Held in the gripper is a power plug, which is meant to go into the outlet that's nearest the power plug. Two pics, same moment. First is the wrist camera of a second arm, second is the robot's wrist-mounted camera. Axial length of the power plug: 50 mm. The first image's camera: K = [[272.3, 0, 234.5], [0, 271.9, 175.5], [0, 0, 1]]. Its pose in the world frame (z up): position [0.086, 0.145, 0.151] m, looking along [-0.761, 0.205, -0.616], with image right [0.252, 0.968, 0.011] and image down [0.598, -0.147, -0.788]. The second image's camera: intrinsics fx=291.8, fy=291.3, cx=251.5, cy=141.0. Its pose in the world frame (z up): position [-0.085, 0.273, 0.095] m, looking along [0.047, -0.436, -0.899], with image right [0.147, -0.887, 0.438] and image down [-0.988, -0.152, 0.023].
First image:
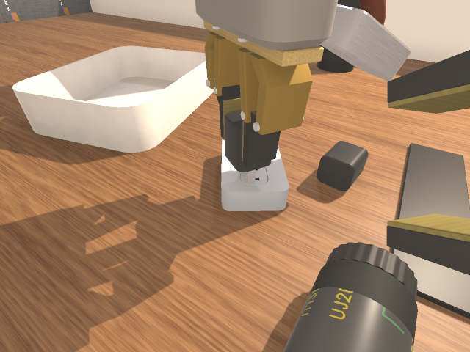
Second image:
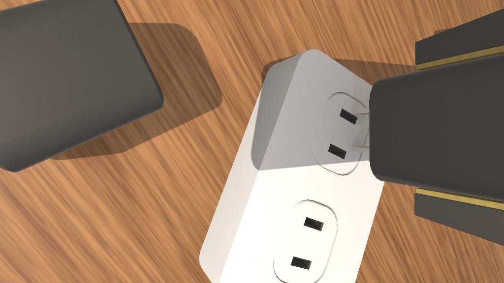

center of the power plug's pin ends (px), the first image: [247, 176]
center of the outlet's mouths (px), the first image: [253, 174]
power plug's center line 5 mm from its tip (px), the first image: [247, 171]
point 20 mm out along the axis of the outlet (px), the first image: [255, 152]
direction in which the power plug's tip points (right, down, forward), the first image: [-0.01, 0.78, 0.62]
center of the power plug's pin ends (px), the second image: [357, 130]
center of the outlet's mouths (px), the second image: [343, 133]
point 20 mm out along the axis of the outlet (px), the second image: [395, 133]
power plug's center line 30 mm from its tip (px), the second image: [448, 129]
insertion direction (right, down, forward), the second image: [-0.44, -0.02, 0.90]
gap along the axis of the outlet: 0.2 mm
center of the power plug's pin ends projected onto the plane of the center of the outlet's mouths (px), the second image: [357, 130]
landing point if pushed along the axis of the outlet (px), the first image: [247, 177]

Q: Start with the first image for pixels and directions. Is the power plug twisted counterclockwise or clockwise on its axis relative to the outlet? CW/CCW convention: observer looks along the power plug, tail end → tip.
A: counterclockwise

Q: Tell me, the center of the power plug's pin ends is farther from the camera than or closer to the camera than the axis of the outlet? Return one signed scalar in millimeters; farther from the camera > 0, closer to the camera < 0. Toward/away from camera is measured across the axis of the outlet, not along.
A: -4.1

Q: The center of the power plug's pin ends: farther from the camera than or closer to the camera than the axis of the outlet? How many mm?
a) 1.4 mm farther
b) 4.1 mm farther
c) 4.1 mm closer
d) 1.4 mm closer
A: c

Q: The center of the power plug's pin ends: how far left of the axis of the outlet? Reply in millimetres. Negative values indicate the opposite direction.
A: 5.1
